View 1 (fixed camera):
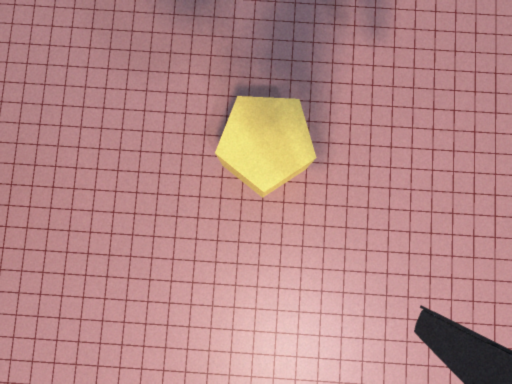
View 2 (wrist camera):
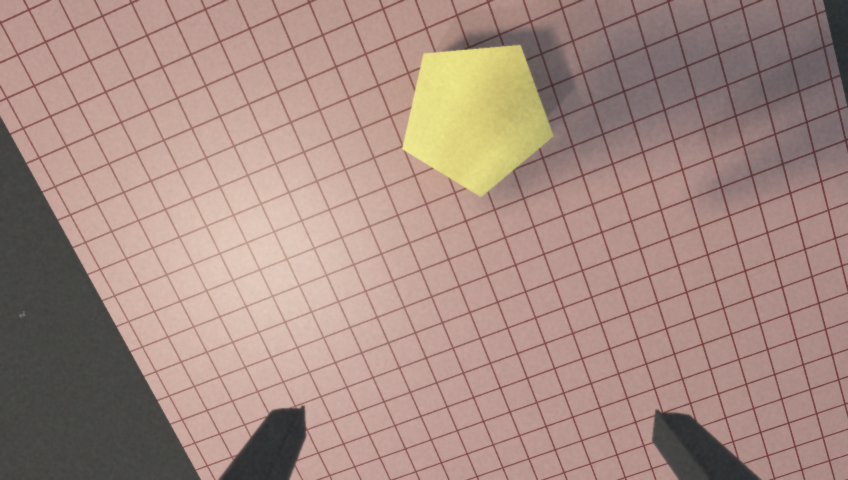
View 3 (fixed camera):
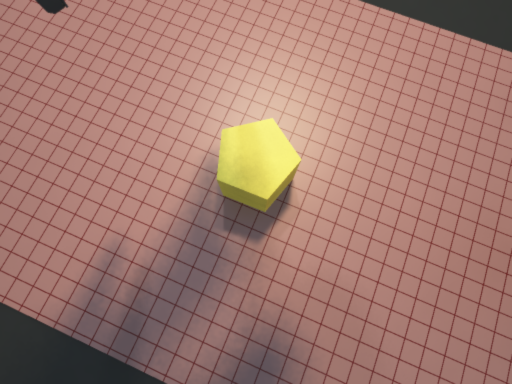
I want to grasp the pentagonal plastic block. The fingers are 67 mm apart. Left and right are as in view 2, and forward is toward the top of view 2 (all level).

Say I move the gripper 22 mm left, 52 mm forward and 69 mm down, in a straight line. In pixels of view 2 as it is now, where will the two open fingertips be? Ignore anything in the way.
(276, 137) and (501, 139)

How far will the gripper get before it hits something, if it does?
All the way
